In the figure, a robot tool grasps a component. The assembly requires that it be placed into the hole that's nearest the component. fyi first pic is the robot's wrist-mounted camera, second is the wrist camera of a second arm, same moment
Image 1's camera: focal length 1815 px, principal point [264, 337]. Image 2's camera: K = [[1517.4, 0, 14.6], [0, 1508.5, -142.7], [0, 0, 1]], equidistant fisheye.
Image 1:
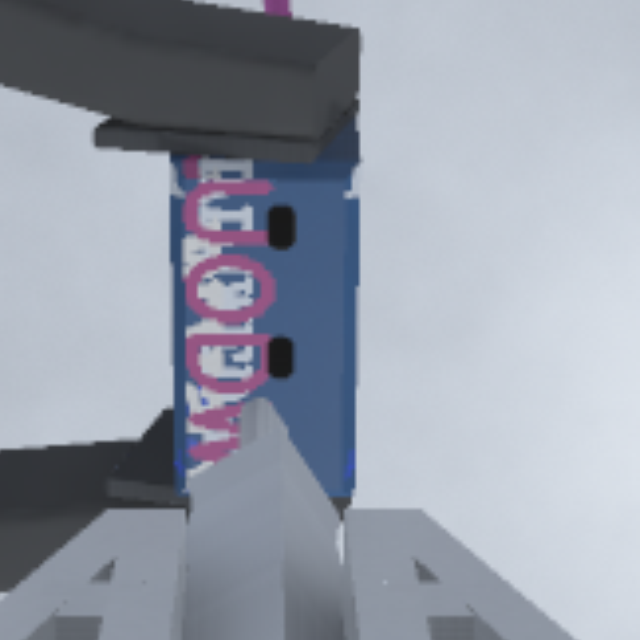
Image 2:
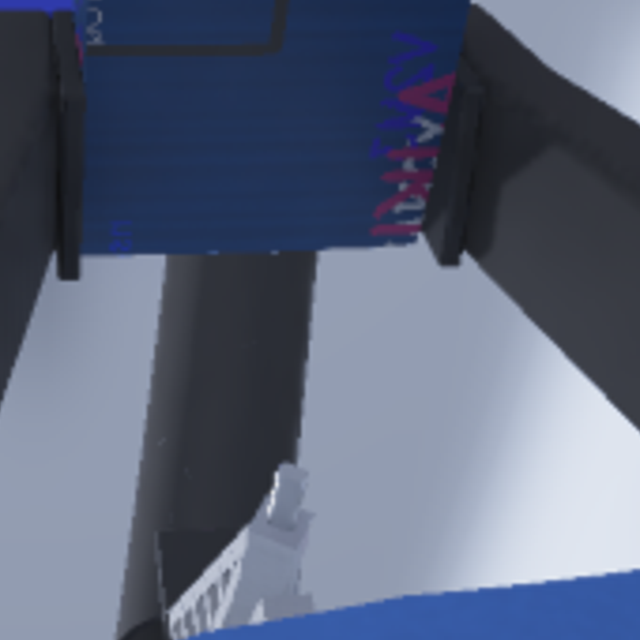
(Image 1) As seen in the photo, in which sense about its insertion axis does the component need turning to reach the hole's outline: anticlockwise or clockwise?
clockwise
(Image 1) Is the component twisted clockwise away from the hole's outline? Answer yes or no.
No
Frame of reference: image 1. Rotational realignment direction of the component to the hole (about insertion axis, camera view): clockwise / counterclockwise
clockwise
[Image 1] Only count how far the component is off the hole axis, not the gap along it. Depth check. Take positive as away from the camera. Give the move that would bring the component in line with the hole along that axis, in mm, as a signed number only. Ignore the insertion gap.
+1.8
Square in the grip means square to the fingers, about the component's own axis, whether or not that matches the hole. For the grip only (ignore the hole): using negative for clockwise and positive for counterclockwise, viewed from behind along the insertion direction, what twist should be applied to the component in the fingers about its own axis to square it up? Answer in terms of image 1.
-31°
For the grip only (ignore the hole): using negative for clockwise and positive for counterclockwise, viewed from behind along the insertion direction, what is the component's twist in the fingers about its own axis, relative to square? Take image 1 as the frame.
31°
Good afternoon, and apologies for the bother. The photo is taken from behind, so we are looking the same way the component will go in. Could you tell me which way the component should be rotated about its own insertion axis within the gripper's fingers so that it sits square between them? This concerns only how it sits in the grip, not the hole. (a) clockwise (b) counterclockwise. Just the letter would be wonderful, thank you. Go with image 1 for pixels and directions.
a
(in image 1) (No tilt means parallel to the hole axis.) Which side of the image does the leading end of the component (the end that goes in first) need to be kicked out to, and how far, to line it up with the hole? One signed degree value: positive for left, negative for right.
-2°
